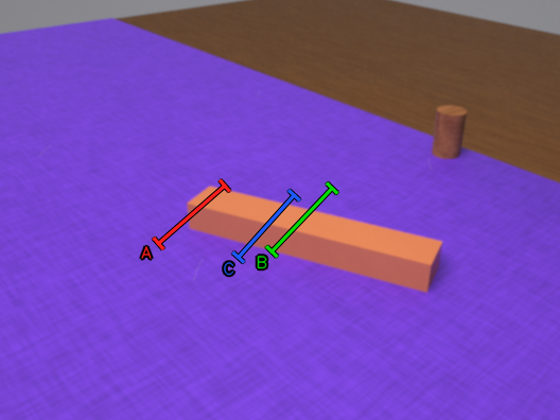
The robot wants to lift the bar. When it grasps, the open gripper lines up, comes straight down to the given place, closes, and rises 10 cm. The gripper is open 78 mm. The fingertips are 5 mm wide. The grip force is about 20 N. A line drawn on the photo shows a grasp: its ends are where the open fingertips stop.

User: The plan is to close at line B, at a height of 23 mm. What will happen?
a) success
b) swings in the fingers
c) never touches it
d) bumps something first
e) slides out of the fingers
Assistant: c
